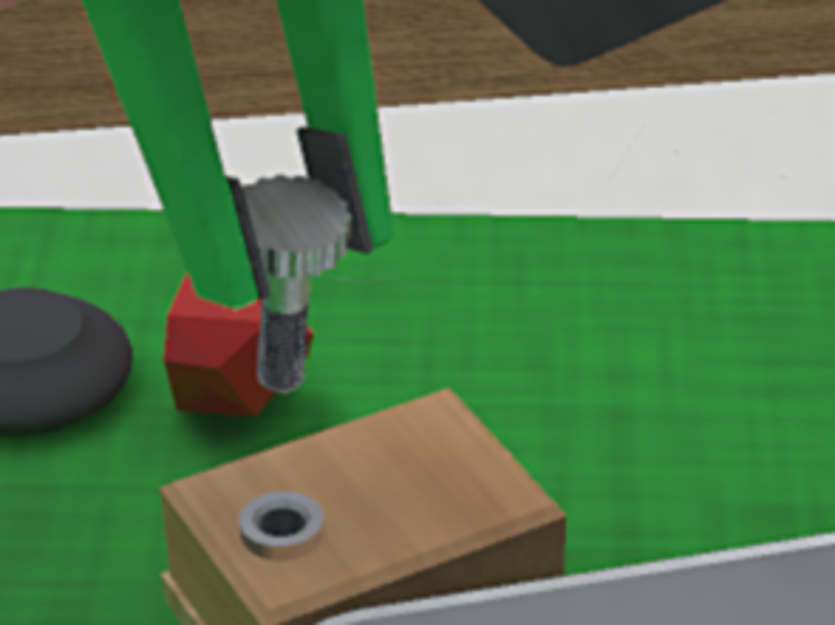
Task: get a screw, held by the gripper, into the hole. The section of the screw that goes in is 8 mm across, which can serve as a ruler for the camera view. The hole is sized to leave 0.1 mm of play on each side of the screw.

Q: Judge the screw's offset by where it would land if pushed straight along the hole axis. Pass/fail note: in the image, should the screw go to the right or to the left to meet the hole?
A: To the left
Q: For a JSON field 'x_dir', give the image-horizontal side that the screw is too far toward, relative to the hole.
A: right
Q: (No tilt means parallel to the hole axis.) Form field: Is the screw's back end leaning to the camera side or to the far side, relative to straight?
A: The back end leans 7° to the camera side.
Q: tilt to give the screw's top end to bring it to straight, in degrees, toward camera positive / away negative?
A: -7°
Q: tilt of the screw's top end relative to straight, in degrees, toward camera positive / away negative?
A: +7°
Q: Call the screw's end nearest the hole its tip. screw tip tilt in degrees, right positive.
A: -5
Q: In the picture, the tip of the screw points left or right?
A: left
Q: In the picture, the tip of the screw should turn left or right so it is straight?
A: right
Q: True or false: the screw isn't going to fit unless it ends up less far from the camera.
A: True
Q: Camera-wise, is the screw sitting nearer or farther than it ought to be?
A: farther
